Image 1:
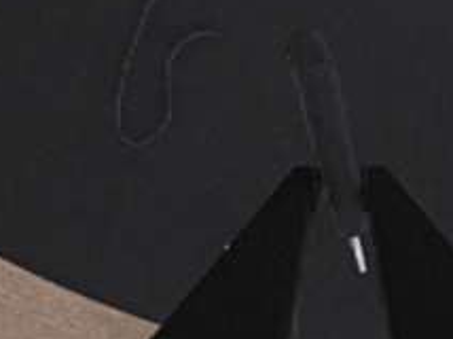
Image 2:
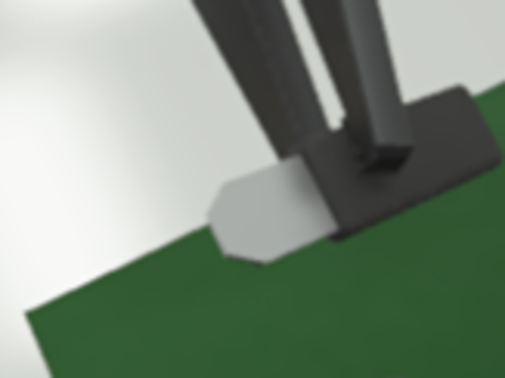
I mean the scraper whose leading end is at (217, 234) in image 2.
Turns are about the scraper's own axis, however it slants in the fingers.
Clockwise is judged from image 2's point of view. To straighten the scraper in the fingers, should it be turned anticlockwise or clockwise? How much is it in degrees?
16 deg anticlockwise
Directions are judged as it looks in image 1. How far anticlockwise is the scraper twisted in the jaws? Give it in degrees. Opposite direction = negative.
16
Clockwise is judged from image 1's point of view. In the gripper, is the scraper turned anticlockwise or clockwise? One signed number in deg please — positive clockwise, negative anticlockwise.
-16
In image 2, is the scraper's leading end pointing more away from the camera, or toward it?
Toward
